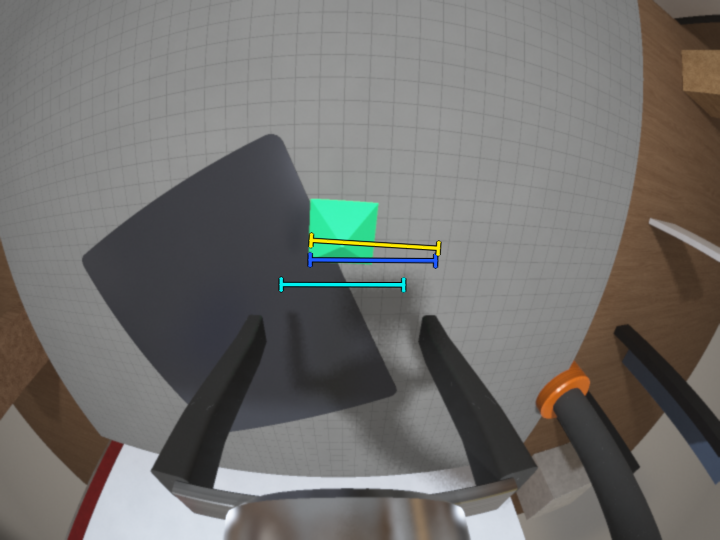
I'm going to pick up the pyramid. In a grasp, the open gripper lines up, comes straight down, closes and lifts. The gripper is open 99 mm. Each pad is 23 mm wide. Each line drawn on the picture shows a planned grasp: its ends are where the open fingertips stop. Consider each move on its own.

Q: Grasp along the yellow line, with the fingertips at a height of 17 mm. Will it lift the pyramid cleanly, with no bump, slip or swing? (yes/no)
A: no

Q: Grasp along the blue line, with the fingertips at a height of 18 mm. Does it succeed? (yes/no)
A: no
